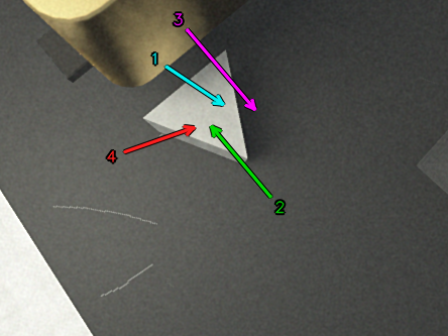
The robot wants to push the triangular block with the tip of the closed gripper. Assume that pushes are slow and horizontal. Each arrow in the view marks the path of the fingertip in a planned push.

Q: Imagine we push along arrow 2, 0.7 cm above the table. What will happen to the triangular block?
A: It slides along with almost no turn.
